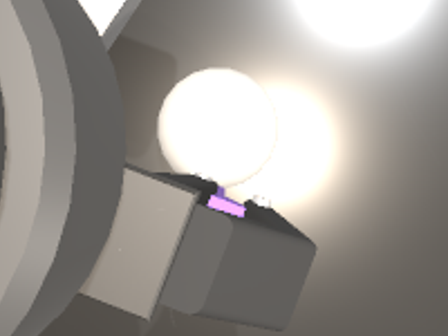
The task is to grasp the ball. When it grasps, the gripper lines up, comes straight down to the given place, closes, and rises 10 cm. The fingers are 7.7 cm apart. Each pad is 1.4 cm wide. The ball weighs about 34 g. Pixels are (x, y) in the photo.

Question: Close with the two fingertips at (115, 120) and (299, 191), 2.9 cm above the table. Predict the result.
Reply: It's held firmly, and lifts cleanly.
